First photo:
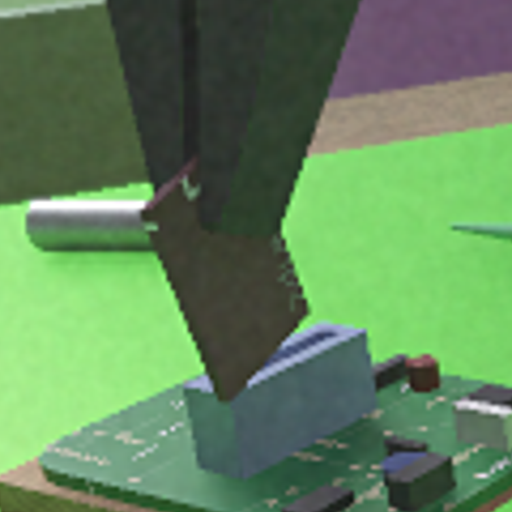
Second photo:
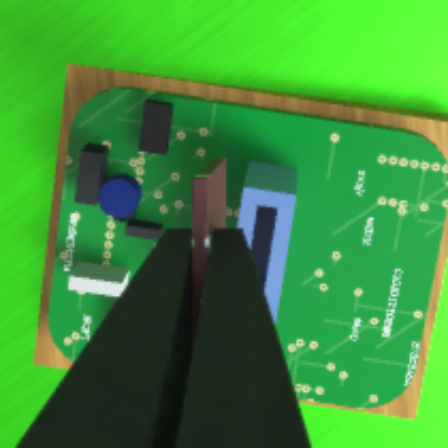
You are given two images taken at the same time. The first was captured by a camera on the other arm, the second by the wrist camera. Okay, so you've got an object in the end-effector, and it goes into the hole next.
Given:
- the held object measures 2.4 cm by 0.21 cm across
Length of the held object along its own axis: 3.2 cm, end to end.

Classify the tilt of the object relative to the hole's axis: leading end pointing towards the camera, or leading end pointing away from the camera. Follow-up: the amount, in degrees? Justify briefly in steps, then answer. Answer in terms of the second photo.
If it were straight, the object would be seen about 25° from end-on
It's seen about 11° from end-on
Its back end leans 25 - 11 = 14° towards the camera, so its leading end points away from the camera
Final answer: away, 14°
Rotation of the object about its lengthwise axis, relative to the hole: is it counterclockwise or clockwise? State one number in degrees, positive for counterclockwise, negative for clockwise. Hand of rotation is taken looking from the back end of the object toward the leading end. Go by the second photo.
9
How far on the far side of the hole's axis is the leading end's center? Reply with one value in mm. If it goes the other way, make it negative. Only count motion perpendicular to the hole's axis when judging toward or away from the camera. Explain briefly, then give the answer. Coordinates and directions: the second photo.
The second photo: leading end at (219, 227), hole at (257, 272)
The first photo: leading end at (266, 356), hole at (277, 356)
Let g be the gap along the axis, d the offset away from the second photo's camera, and s the offset to the right in the second photo
s ≈ -8.1 mm
In the second photo it looks -6.6 mm out along the axis: 0.47 g + 0.88 d + 0.05 s = -6.6
In the first photo it looks 0.2 mm out along the axis: 0.94 g + 0.22 d + 0.24 s = 0.2
Solving: g = 4.5 mm, d = -9.4 mm
Final answer: -9.4
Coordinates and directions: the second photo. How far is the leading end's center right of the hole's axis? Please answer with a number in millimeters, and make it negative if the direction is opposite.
-8.1
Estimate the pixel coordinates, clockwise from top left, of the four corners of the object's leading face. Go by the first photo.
(300, 312), (311, 313), (230, 404), (218, 403)
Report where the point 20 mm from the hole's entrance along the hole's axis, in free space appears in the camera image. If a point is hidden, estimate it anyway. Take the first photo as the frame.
(257, 232)
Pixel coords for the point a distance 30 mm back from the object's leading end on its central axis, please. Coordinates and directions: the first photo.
(196, 178)
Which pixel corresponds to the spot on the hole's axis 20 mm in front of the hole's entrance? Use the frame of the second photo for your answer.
(248, 336)
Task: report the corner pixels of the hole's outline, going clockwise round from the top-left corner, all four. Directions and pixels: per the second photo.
(257, 204), (278, 208), (256, 339), (236, 336)
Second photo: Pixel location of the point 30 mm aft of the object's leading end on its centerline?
(201, 267)
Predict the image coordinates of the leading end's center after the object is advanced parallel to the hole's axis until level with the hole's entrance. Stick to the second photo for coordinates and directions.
(222, 216)
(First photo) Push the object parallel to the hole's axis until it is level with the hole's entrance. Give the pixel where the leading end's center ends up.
(271, 384)
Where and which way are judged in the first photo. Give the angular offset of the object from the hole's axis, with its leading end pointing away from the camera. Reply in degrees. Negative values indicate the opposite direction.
11
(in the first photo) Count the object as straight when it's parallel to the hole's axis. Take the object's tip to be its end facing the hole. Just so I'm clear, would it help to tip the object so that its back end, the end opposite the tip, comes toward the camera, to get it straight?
No
